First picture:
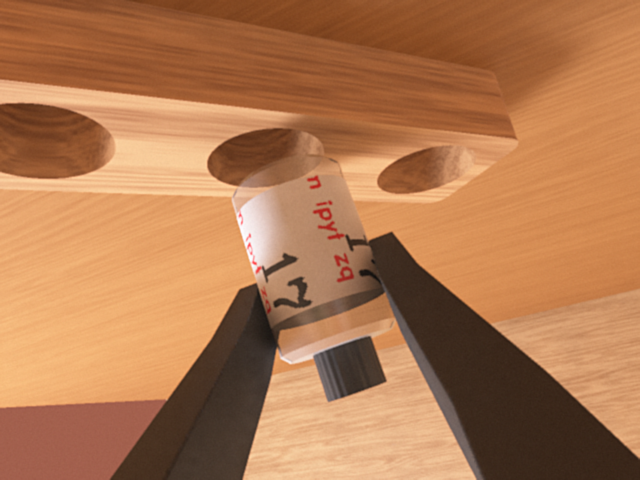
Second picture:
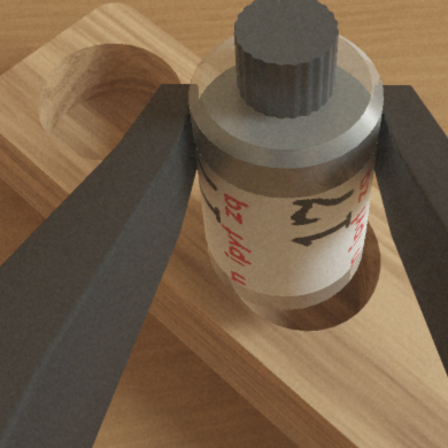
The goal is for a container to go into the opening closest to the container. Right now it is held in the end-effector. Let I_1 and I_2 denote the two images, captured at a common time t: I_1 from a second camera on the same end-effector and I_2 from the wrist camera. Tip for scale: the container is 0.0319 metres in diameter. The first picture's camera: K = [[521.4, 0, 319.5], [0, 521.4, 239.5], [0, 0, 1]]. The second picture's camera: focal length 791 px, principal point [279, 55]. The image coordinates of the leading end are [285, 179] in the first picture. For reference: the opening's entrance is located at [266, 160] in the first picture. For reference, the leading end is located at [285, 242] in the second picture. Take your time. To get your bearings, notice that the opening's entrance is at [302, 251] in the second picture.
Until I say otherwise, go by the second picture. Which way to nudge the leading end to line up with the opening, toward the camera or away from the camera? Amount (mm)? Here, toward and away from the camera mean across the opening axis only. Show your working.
The second picture: leading end at [285, 242], opening at [302, 251]
The first picture: leading end at [285, 179], opening at [266, 160]
Let g be the gap along the axis, d the offset away from the second picture's camera, and s the offset to the right in the second picture
s ≈ -4.2 mm
In the second picture it looks 0.6 mm out along the axis: 0.45 g + 0.89 d + 0.02 s = 0.6
In the first picture it looks 5.9 mm out along the axis: 0.88 g + 0.48 d - 0.02 s = 5.9
Solving: g = 8.5 mm, d = -3.6 mm
So: 3.6 mm away

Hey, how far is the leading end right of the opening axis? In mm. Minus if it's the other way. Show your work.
Leading end at [285, 242], opening at [302, 251]
Gap along the axis ≈ 8.5 mm
Pushed straight in, it lands at [279, 259]
Its miss has a component of 19.4 px left
Scale that way ≈ 4.65 px/mm
Offset = 19.4 / 4.65 = 4.2 mm
So: -4.2

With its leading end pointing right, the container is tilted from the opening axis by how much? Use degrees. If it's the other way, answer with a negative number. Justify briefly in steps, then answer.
Leading end at [285, 242]
50 mm back along its center line: [286, 76]
If it were straight, that would be at [327, 102]
The difference has a component of 48.1 px left
At about 6.27 px/mm, that's 48.1 / 6.27 = 7.7 mm
Its rear end leans asin(7.7 / 50) = 9° that way, so its leading end points right
So: 9

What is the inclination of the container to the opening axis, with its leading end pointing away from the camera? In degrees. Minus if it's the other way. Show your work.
Leading end at [285, 242]
50 mm back along its center line: [286, 76]
If it were straight, that would be at [327, 102]
The difference has a component of 14.1 px away from the camera
At about 4.98 px/mm, that's 14.1 / 4.98 = 2.8 mm
Its rear end leans asin(2.8 / 50) = 3° that way, so its leading end points toward the camera
So: -3
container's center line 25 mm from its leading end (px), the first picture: [312, 261]
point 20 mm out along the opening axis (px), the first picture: [276, 223]
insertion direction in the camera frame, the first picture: [-0.17, -0.93, 0.33]
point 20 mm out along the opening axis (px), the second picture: [318, 208]
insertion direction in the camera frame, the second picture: [-0.13, 0.62, 0.77]
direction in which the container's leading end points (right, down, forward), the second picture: [0.00, 0.70, 0.71]
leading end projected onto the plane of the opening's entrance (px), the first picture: [280, 153]
